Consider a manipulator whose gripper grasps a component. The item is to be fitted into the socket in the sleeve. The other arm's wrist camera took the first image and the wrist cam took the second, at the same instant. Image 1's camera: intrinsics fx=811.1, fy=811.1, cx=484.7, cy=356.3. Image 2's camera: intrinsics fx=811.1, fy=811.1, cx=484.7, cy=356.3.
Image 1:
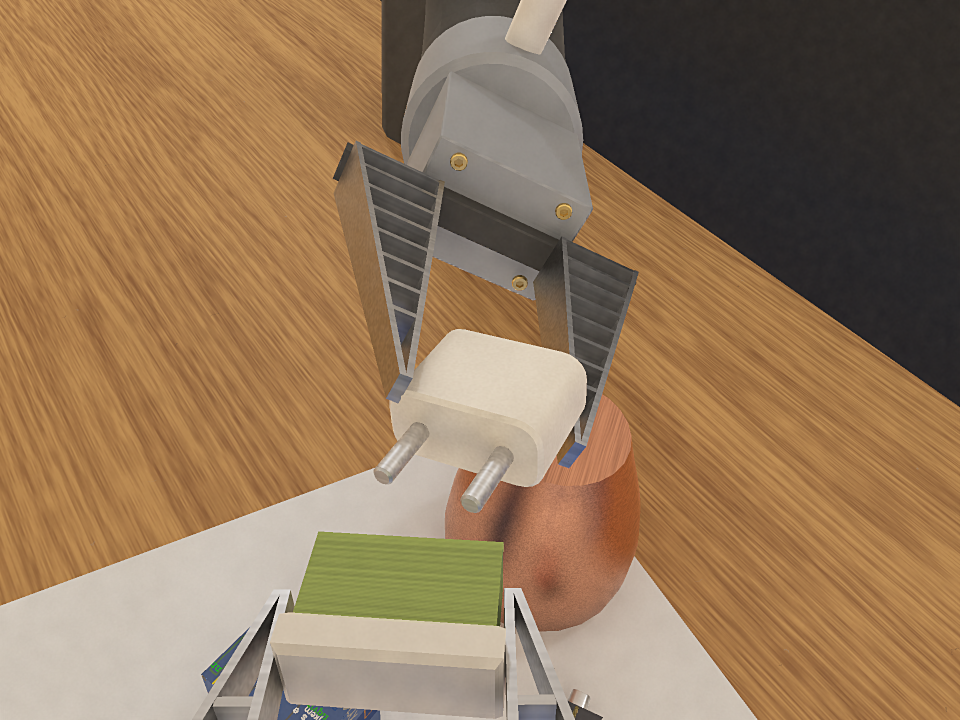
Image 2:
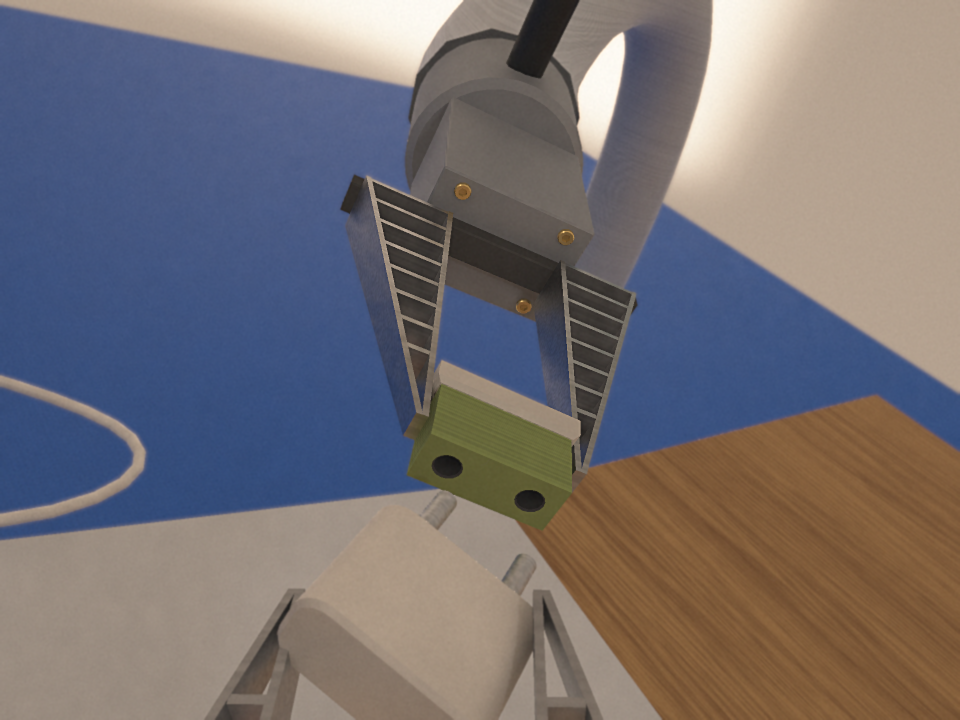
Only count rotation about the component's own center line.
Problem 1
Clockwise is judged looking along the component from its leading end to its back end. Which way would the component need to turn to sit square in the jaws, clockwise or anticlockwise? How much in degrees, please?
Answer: 31 degrees clockwise

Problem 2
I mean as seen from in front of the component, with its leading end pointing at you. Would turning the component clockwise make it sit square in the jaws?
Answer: yes
